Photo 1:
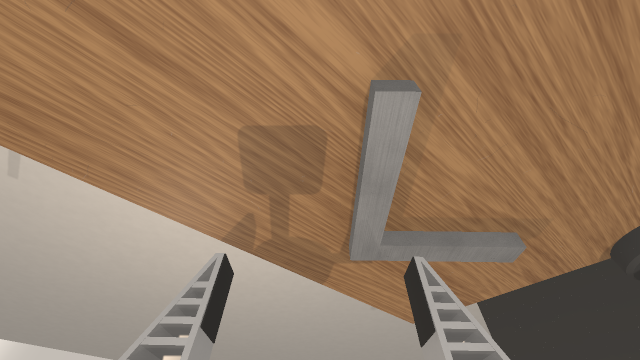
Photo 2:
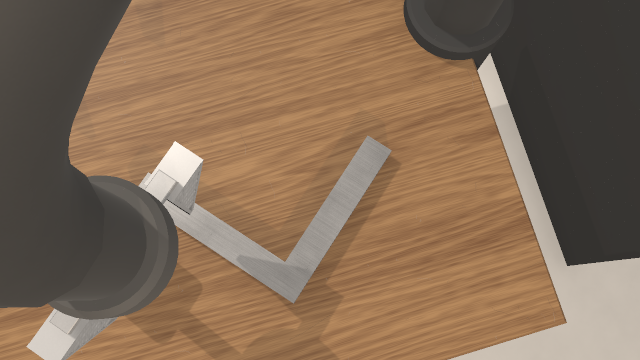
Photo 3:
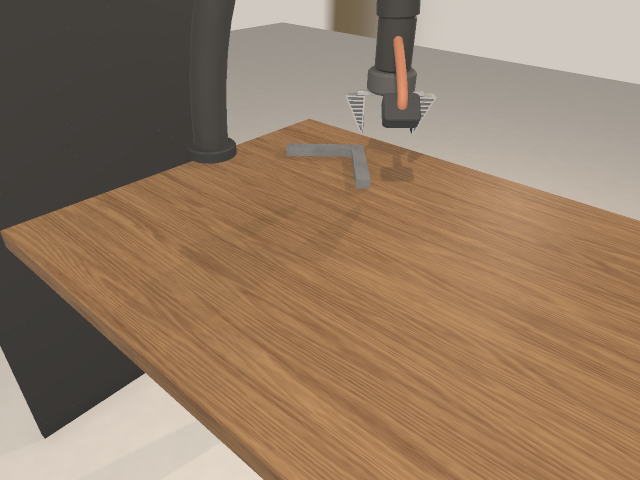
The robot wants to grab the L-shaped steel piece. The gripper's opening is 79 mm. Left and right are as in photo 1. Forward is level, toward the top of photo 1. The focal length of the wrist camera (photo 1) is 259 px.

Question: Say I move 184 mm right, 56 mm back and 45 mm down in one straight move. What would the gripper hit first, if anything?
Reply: Nothing

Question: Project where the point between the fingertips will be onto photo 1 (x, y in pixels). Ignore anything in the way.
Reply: [578, 253]
